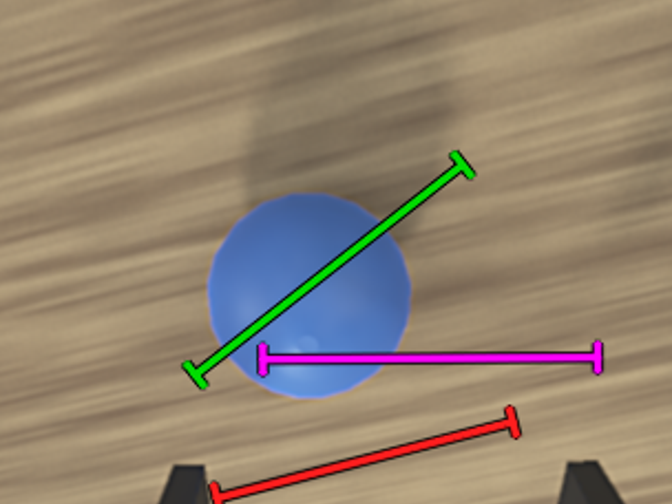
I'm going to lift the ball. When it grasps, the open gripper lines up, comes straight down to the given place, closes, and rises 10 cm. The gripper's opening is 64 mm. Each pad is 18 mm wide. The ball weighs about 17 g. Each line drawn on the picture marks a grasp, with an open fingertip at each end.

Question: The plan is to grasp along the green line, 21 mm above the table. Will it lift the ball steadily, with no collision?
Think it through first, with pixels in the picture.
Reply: Open fingertips: (195, 374) and (462, 164)
Way in: clear.
The fingers overlap it by 17 mm from their tips.
Width at the pads: 37 mm
Once gripped, the pads press on it about 10° from head-on.
Weight: about 17 g
Center of mass: (310, 296), 3 mm horizontally from the middle of where it's gripped
The pads can hold that.
Answer: Yes
